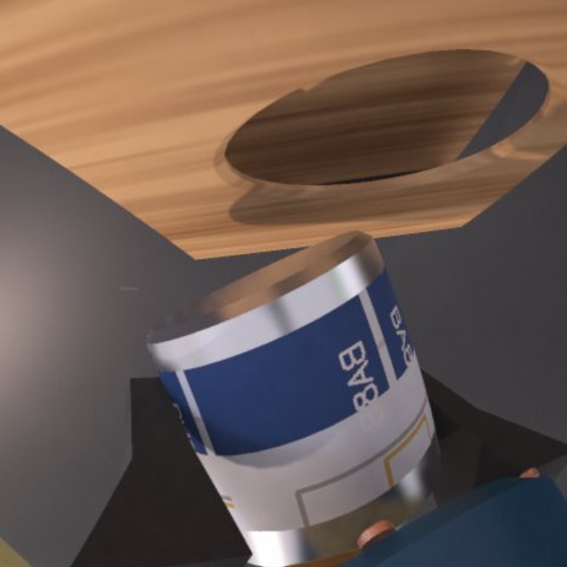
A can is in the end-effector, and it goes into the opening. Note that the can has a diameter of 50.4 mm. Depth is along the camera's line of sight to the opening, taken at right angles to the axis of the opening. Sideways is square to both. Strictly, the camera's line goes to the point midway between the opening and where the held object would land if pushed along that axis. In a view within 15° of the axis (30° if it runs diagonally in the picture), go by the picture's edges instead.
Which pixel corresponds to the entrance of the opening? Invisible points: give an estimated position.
[393, 145]
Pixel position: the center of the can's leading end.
[255, 280]
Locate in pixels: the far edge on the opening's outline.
[381, 190]
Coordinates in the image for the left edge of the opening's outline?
[229, 173]
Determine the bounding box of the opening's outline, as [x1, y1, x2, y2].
[225, 57, 552, 195]
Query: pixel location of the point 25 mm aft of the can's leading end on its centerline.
[299, 393]
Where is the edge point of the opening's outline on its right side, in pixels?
[542, 122]
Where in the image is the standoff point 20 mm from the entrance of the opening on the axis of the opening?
[415, 272]
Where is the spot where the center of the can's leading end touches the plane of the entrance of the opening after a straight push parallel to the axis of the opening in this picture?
[246, 201]
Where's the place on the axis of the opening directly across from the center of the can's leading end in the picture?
[411, 246]
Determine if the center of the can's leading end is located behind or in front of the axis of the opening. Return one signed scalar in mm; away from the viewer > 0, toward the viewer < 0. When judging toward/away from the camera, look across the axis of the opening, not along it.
20
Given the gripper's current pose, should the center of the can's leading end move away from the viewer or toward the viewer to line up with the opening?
Toward
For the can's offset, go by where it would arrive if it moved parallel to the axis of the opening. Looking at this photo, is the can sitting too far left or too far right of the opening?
It's sitting too far left.
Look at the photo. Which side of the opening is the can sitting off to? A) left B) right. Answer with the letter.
A
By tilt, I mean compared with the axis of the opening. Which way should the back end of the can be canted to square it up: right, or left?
It should be canted left.
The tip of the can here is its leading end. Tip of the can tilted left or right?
Left
